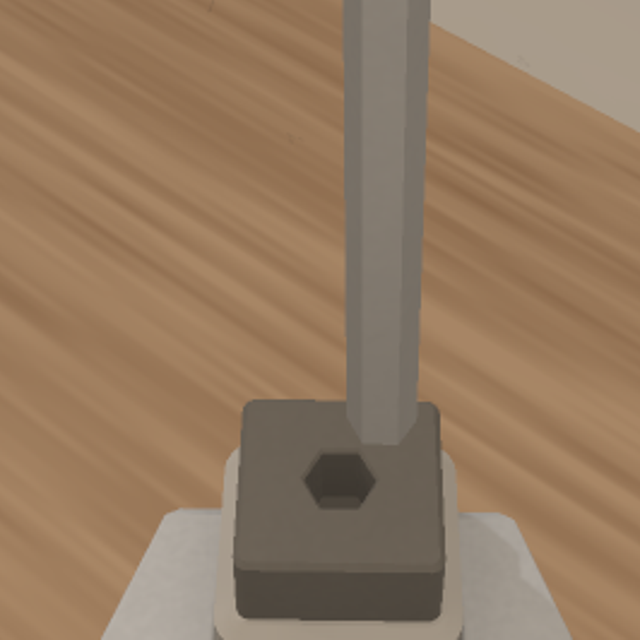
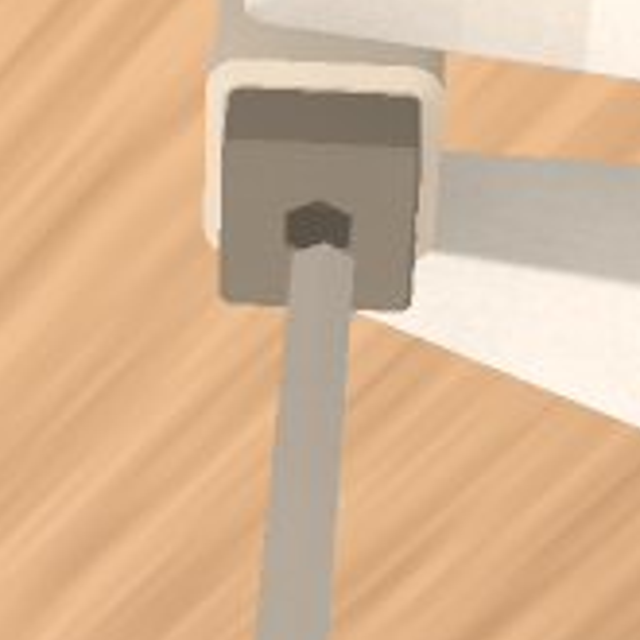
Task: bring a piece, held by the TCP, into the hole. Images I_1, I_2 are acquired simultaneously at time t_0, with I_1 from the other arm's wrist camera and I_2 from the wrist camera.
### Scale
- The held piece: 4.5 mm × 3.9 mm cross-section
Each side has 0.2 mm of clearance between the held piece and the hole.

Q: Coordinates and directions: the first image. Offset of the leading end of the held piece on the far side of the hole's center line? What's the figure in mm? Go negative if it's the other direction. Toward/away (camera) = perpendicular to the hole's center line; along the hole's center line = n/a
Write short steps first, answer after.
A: The first image: tip at (381, 421), hole at (340, 478)
The second image: tip at (322, 267), hole at (318, 231)
Let g be the gap along the axis, d the offset away from the first image's camera, and s the offset to the right in the first image
s ≈ 2.6 mm
In the first image it looks 3.6 mm out along the axis: 0.55 g + 0.84 d - 0.02 s = 3.6
In the second image it looks 0.4 mm across the axis (right is positive): -1.0 d + 0.01 s = 0.4
Solving: g = 7.2 mm, d = -0.4 mm
So: -0.4
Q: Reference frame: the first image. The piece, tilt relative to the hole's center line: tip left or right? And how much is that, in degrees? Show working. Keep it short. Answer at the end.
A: Tip at (381, 421)
30 mm back along its center line: (385, 73)
If it were straight, that would be at (394, 82)
The difference has a component of 8.9 px left
At about 18.88 px/mm, that's 8.9 / 18.88 = 0.5 mm
Its rear end leans asin(0.5 / 30) = 1° that way, so its tip points right
So: 1° right
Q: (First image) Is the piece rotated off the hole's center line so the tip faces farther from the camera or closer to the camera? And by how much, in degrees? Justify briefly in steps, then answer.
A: Tip at (381, 421)
30 mm back along its center line: (385, 73)
If it were straight, that would be at (394, 82)
The difference has a component of 8.4 px farther from the camera
At about 13.03 px/mm, that's 8.4 / 13.03 = 0.6 mm
Its rear end leans asin(0.6 / 30) = 1° that way, so its tip points closer to the camera
So: 1° closer
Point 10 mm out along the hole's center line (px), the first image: (341, 387)
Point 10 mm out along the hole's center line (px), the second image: (312, 327)
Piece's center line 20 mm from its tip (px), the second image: (303, 485)
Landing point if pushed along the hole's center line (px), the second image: (325, 200)
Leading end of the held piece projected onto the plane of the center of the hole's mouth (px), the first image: (379, 484)
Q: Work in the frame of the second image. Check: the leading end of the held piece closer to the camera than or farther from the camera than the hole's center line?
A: Closer
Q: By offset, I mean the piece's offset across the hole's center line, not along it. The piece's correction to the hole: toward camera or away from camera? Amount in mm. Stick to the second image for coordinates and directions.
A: Away from camera, 2.6 mm.
